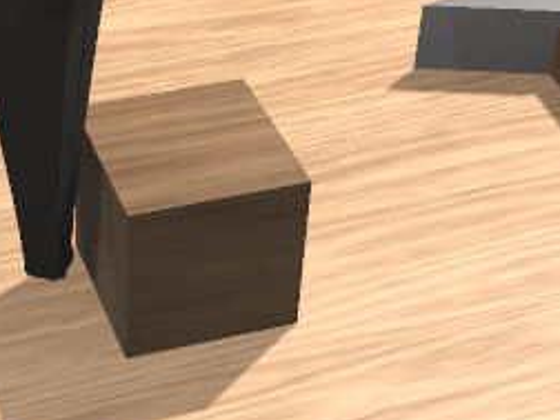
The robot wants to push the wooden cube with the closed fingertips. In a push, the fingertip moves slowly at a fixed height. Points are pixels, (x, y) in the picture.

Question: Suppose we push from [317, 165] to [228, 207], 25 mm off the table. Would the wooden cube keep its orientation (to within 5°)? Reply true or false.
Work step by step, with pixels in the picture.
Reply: In the picture, it goes mostly left.
The center of mass is at [185, 215]. Projected to the push's height, it's at [185, 224].
The push's line passes through the center of mass.
Pushing left, through the center of mass, slides it with almost no turn.
Answer: true
